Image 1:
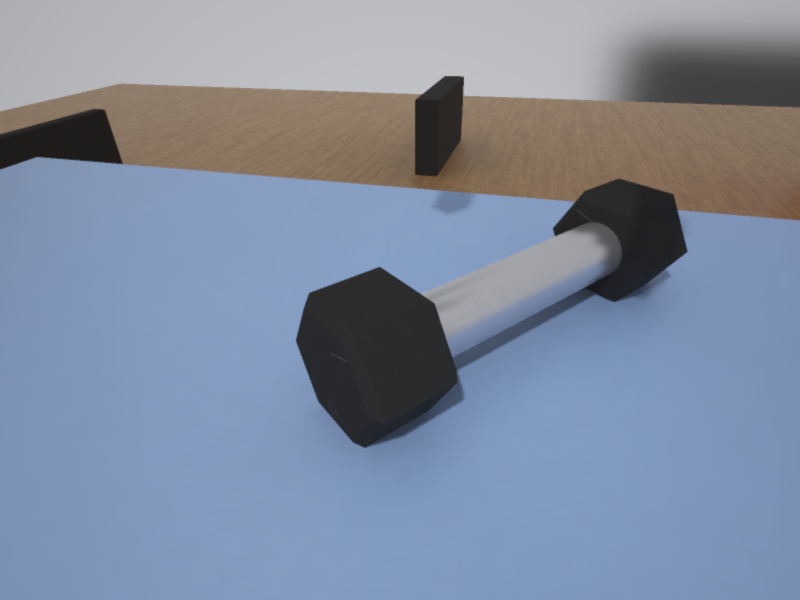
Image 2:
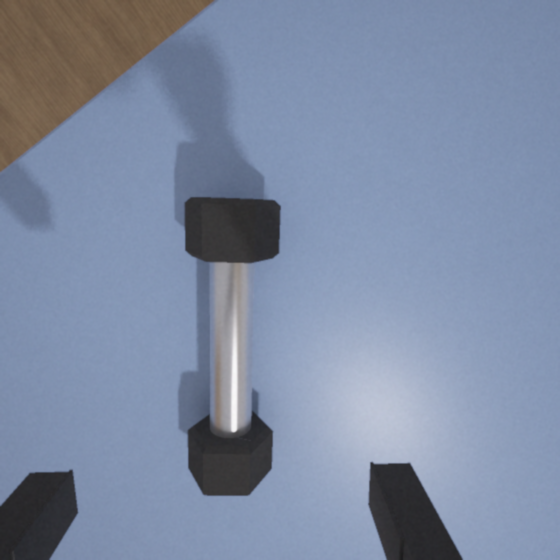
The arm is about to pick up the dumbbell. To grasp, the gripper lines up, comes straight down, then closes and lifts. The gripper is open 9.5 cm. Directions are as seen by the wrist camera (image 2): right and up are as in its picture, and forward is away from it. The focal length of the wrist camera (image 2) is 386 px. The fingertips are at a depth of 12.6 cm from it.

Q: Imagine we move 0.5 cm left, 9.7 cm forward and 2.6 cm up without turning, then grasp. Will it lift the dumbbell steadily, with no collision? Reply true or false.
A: true

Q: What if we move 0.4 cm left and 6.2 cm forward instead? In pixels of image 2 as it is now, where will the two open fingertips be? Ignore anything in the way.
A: (136, 420) and (332, 416)

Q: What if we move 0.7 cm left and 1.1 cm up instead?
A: (53, 456) and (346, 449)

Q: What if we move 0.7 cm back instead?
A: (63, 503) and (374, 494)

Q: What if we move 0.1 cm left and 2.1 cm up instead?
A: (73, 425) and (366, 419)

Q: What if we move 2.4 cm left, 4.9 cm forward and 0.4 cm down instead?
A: (79, 440) and (291, 435)

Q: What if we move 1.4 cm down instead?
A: (76, 535) and (368, 526)

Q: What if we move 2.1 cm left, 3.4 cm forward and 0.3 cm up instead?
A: (67, 439) and (298, 433)

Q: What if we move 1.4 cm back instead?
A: (51, 516) and (379, 507)
